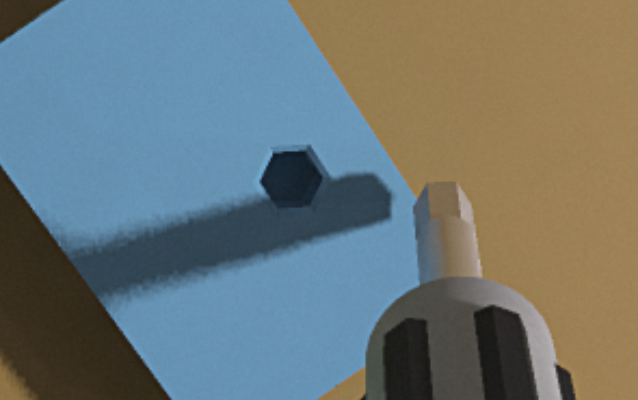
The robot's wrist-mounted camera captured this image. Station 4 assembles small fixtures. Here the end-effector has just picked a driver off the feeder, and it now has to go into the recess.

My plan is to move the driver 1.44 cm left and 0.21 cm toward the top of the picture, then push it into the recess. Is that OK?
No. Tilt the driver's back end 8° right and 16° toward the top of the picture, pivoting on its leading end. Then make that move, and push it straight in.
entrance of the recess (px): [292, 180]
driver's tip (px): [442, 204]
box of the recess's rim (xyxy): [261, 151, 322, 209]
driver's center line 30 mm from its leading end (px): [456, 334]
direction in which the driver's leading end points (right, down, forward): [-0.06, -0.52, 0.85]
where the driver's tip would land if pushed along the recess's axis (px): [429, 197]
